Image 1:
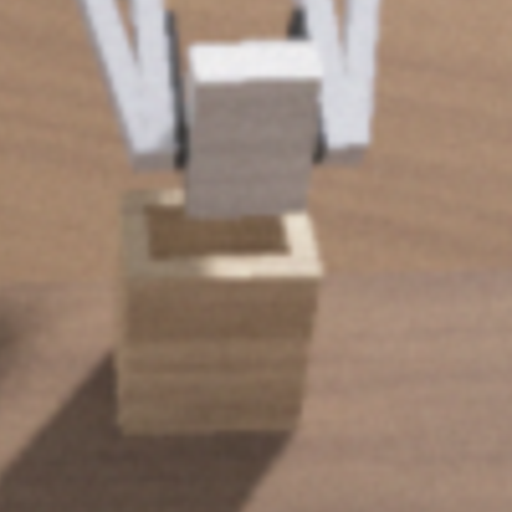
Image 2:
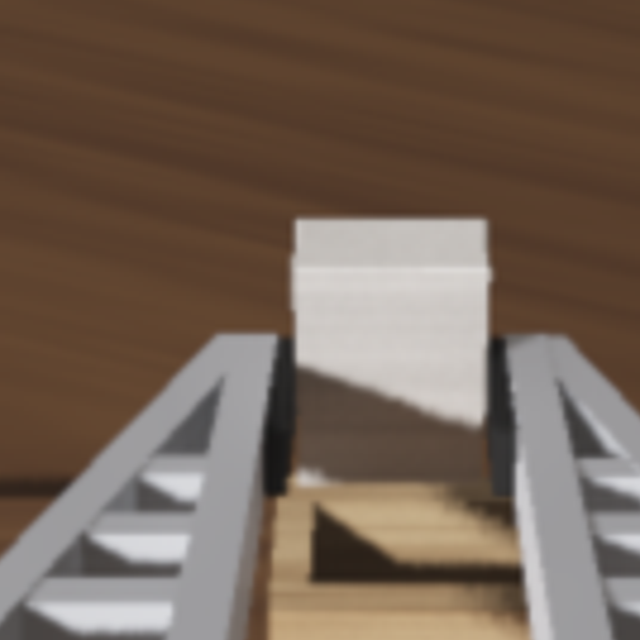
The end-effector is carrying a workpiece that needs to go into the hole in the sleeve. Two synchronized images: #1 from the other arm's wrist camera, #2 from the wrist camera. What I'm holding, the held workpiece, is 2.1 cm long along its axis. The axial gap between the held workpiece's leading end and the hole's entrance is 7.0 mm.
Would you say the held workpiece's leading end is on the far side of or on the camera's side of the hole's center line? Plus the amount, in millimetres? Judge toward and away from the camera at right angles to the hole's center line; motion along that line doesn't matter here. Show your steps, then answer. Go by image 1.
Image 1: leading end at (242, 198), hole at (217, 230)
Image 2: leading end at (390, 459), hole at (419, 542)
Let g be the gap along the axis, d the offset away from image 1's camera, and s the offset to the right in image 1
s ≈ 2.7 mm
In image 1 it looks 4.1 mm out along the axis: 0.73 g + 0.69 d - 0.01 s = 4.1
In image 2 it looks 6.4 mm out along the axis: 0.73 g - 0.67 d + 0.12 s = 6.4
Solving: g = 7.0 mm, d = -1.4 mm
Answer: Camera's side, 1.4 mm
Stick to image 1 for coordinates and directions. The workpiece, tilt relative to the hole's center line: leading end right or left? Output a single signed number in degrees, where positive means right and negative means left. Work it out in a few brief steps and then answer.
Leading end at (242, 198)
20 mm back along its center line: (255, 66)
If it were straight, that would be at (255, 66)
The difference has a component of 0.0 px right
At about 9.04 px/mm, that's 0.0 / 9.04 = 0.0 mm
Its back end leans asin(0.0 / 20) = 0° that way
Answer: 0
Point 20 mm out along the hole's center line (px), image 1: (227, 104)
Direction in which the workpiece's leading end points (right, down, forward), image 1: [0.01, 0.80, 0.60]
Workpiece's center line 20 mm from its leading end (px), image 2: (391, 251)
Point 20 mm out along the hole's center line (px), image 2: (423, 343)
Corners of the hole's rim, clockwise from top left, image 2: (313, 500), (526, 501), (531, 585), (308, 583)
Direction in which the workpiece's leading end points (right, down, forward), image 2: [-0.02, 0.83, 0.56]
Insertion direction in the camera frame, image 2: [-0.02, 0.83, 0.56]
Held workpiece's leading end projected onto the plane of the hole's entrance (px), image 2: (389, 525)
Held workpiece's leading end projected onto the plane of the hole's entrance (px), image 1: (238, 241)
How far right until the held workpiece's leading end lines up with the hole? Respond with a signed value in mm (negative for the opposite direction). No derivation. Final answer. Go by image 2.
2.4
